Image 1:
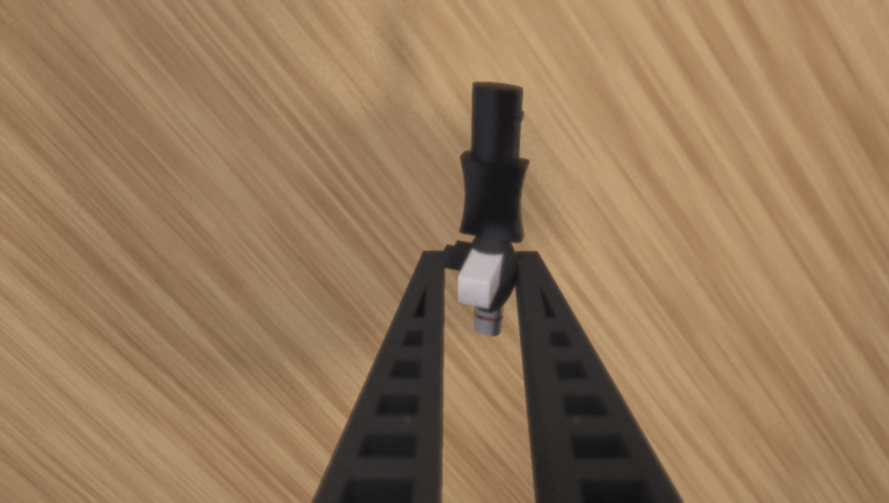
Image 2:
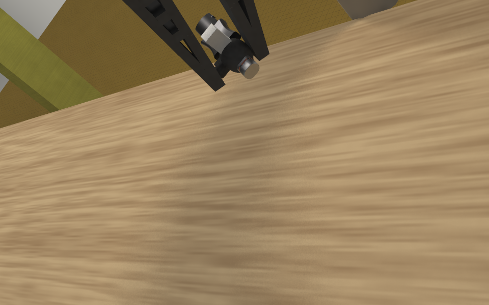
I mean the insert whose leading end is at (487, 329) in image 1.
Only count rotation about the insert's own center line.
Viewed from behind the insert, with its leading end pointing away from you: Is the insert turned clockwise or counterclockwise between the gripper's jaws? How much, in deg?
Clockwise, 17.6°
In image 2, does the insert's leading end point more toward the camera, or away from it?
Toward
